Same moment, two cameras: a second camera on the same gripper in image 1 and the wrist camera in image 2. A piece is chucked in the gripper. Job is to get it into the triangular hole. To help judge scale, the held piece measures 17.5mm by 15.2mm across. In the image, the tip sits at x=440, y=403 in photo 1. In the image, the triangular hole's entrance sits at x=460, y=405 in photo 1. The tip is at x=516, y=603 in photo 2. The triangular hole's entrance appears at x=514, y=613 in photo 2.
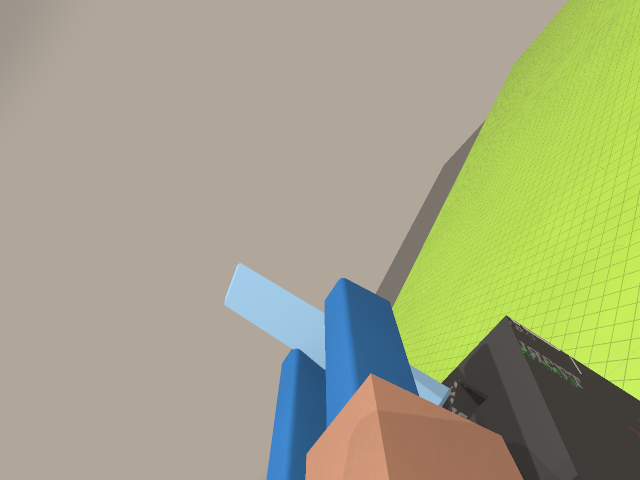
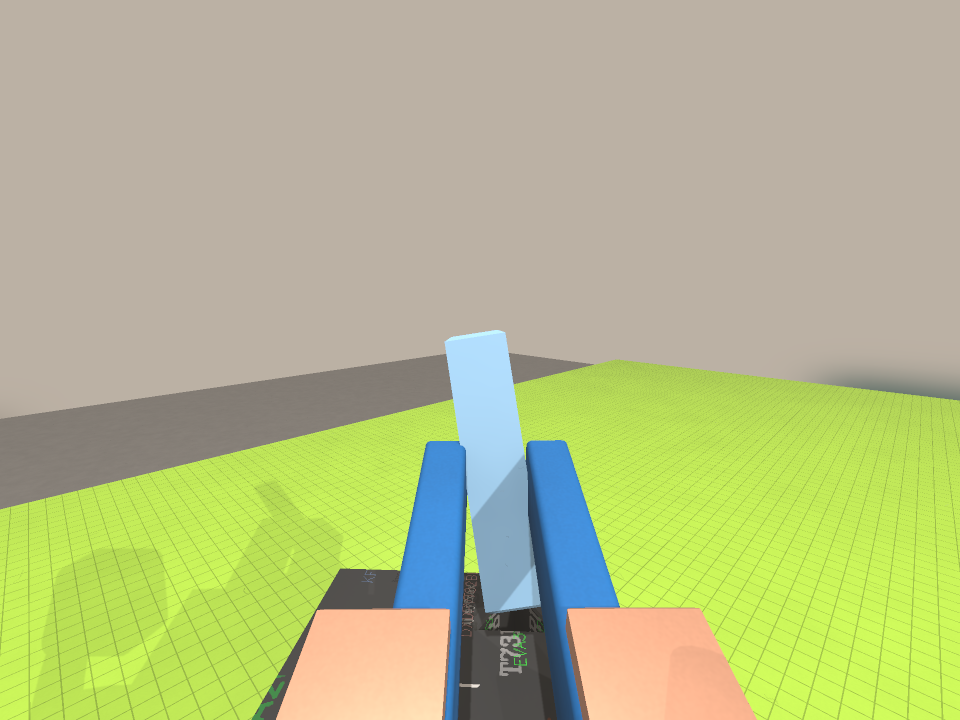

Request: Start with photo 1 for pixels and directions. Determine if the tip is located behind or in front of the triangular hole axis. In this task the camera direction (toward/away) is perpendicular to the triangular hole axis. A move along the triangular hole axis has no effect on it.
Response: in front
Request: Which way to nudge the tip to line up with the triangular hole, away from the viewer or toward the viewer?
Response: away
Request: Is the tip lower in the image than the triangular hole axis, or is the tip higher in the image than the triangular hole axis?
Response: lower
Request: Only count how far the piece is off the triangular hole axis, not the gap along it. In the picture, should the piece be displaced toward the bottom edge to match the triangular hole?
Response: No
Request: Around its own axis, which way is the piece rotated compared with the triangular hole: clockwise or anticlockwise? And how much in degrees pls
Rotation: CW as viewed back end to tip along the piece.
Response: 3° anticlockwise
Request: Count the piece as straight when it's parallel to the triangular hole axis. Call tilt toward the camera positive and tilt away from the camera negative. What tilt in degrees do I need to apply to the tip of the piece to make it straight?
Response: -15°
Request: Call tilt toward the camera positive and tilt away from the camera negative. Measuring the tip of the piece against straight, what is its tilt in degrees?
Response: +15°
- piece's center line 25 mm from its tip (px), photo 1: x=368, y=359
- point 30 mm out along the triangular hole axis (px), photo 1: x=381, y=354
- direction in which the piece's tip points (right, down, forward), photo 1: [0.85, 0.46, -0.26]
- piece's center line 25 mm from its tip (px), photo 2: x=502, y=516
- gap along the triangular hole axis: 8.2 mm
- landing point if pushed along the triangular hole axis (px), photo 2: x=515, y=628
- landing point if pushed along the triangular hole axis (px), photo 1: x=463, y=418
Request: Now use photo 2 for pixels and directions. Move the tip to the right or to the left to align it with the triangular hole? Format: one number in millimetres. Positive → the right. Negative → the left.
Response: -0.4
